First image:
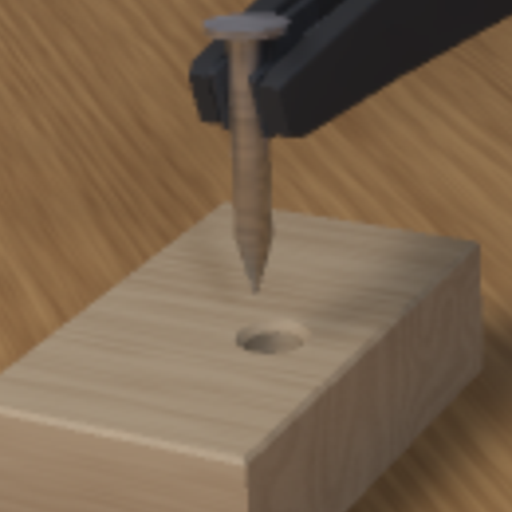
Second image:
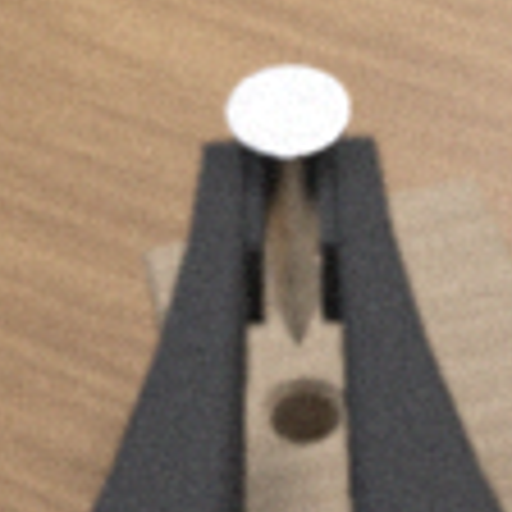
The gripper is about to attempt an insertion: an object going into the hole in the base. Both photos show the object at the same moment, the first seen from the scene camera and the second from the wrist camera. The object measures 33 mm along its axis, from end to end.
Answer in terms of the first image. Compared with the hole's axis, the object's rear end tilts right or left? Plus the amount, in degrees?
Right, 1°

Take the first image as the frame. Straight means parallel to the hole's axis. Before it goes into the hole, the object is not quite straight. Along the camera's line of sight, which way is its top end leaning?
Away from the camera

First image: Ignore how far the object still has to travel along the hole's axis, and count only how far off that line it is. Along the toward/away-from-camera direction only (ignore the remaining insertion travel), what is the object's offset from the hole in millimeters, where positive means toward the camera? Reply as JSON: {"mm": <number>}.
{"mm": 2}

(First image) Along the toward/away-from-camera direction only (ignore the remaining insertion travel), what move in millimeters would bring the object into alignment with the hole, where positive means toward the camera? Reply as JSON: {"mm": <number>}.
{"mm": -2}
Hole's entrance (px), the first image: [273, 336]
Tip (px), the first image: [255, 292]
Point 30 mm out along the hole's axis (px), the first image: [259, 104]
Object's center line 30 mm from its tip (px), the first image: [246, 45]
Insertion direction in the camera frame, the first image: [0.07, 0.91, 0.40]
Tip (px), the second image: [297, 343]
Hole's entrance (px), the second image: [304, 411]
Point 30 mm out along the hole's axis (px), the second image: [274, 187]
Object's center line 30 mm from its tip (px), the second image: [288, 131]
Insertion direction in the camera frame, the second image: [0.15, 0.74, 0.65]
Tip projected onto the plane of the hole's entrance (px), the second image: [304, 391]
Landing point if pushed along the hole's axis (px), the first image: [259, 344]
